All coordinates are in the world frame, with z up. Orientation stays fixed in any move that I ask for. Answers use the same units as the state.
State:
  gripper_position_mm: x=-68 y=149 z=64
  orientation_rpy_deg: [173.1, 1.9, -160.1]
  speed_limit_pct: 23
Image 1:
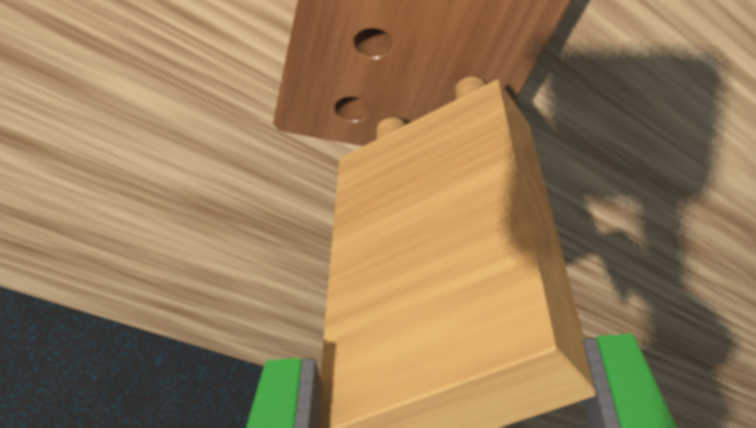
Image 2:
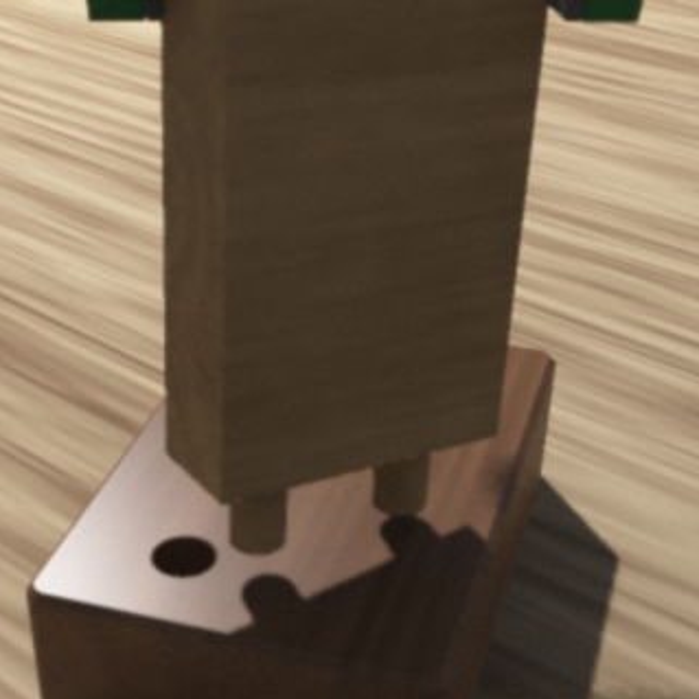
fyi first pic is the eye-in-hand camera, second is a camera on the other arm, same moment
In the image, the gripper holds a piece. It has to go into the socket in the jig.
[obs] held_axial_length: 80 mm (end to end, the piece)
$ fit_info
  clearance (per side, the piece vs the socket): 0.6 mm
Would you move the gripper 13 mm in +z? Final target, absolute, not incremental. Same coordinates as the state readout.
x=-68 y=149 z=77
